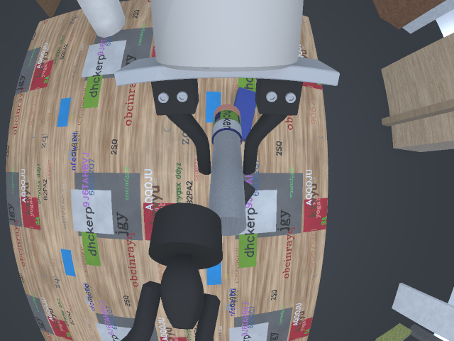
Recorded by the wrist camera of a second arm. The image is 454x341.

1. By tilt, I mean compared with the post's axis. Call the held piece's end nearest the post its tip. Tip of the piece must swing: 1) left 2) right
2
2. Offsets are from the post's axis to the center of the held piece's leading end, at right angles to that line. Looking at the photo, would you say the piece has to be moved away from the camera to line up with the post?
Yes
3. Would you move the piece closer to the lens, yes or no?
No
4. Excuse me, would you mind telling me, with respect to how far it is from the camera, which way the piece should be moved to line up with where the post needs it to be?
Farther from the camera
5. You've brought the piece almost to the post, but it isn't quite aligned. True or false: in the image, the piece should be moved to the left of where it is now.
False
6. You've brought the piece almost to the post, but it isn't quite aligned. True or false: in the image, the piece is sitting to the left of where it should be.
True
